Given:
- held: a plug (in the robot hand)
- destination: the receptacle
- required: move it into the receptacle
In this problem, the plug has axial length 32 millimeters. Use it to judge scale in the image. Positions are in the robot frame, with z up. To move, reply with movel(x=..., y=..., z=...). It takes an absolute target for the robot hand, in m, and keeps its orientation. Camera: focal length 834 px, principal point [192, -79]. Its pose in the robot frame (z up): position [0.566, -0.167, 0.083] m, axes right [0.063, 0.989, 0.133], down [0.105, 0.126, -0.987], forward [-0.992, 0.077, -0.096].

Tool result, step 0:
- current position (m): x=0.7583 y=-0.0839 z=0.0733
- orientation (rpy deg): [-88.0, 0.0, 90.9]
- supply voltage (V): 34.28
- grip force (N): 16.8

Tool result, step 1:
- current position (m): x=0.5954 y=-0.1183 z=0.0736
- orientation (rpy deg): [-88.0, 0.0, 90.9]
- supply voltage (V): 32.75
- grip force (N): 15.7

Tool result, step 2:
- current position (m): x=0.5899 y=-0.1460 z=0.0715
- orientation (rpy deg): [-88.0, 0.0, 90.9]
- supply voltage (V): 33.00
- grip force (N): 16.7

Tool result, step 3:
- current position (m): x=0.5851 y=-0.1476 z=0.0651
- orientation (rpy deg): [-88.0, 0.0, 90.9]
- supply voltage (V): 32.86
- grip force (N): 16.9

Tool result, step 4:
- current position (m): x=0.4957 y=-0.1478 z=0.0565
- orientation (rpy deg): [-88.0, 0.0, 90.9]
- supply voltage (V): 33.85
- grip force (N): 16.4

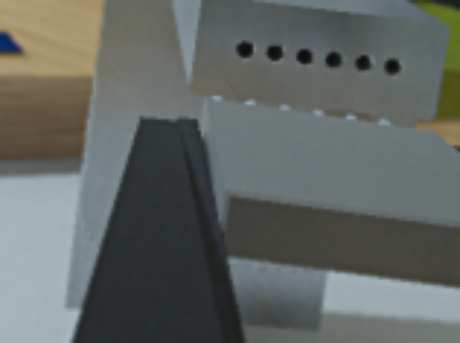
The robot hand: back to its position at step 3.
movel(x=0.5851, y=-0.1476, z=0.0651)
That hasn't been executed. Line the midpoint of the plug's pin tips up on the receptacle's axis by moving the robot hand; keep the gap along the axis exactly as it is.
movel(x=0.4957, y=-0.1441, z=0.0600)
